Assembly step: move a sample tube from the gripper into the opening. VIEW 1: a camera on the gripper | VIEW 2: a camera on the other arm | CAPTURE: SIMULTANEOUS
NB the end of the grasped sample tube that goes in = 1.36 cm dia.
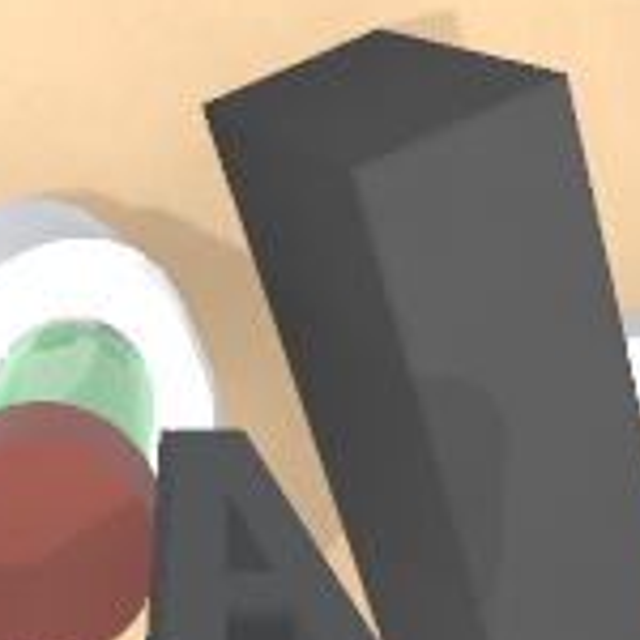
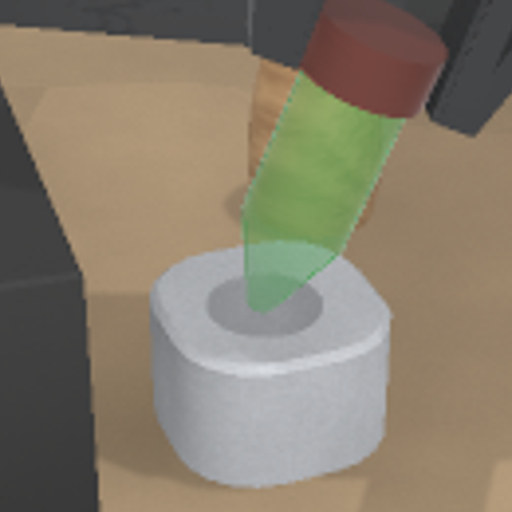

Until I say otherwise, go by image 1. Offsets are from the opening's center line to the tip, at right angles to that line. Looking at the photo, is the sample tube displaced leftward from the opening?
No

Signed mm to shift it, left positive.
1 mm

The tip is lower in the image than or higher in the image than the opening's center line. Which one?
Higher

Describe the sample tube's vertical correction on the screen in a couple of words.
Move it down

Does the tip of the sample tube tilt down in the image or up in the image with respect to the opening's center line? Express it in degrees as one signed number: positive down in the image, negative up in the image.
-1
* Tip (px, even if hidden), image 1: (84, 355)
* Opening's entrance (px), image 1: (70, 397)
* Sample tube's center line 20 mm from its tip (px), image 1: (64, 437)
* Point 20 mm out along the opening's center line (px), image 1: (133, 473)
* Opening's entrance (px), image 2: (265, 304)
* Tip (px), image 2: (258, 304)
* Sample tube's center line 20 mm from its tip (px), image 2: (316, 175)
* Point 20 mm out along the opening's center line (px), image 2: (266, 170)
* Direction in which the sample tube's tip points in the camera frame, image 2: [-0.41, 0.77, 0.49]
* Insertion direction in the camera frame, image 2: [-0.07, 0.82, 0.57]
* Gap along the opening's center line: 3 mm
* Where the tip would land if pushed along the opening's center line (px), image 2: (258, 325)
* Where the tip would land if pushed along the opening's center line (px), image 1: (75, 345)
